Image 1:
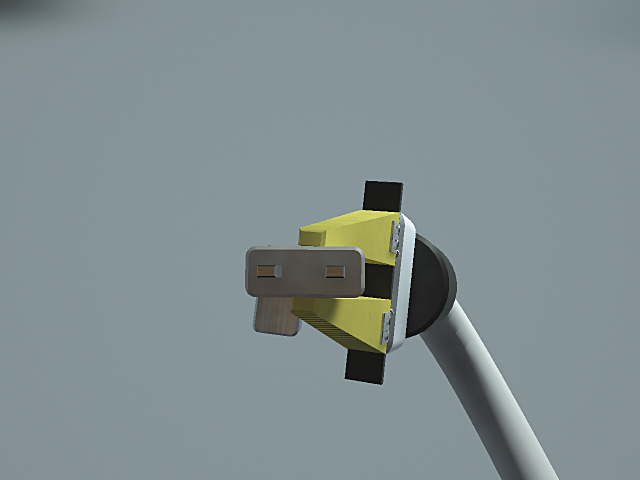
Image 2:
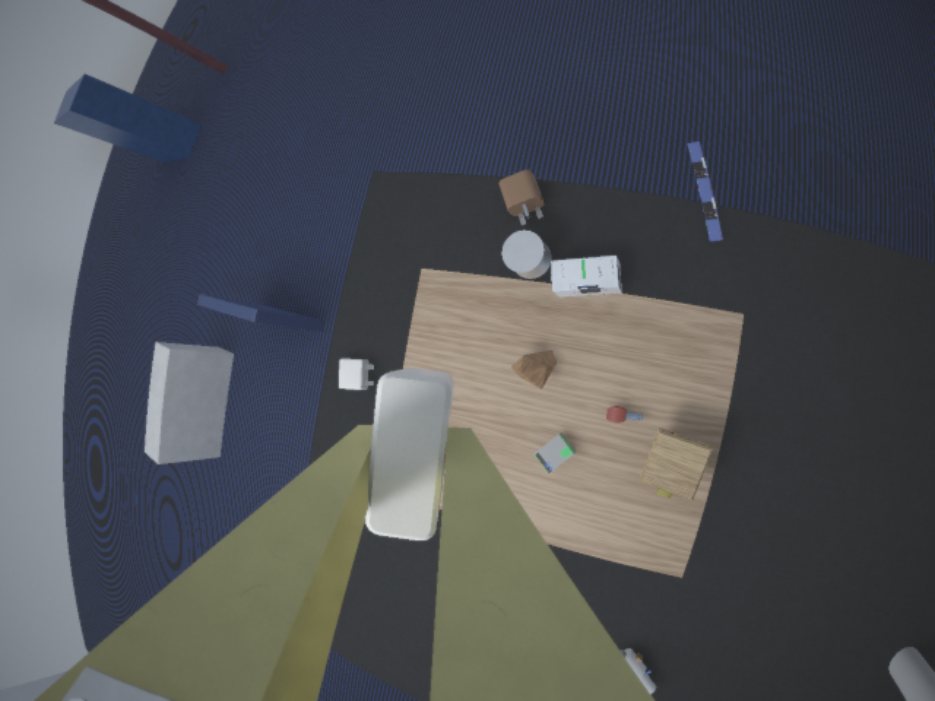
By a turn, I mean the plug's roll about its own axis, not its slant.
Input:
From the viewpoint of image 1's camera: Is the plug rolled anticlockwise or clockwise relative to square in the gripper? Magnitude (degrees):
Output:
anticlockwise, 5.8°
